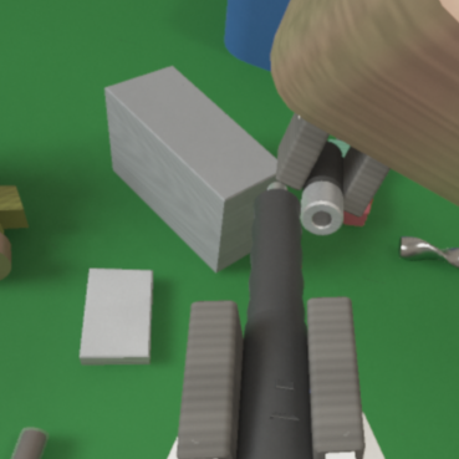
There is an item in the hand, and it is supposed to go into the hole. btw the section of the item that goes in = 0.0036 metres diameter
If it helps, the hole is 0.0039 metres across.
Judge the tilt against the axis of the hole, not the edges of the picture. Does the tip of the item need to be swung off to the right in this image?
Yes.
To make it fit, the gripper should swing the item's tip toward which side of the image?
Right
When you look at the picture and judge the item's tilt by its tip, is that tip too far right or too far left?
The tip is too far left.
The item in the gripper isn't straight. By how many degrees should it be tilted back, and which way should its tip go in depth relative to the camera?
2°, tip toward the camera
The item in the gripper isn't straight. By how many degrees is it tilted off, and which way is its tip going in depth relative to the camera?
2°, tip away from the camera
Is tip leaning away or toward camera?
away
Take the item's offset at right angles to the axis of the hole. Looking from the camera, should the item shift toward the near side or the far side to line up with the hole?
Far side
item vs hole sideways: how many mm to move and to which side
8.9 mm, right
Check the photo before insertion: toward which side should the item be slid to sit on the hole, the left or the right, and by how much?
The right, 8.9 mm
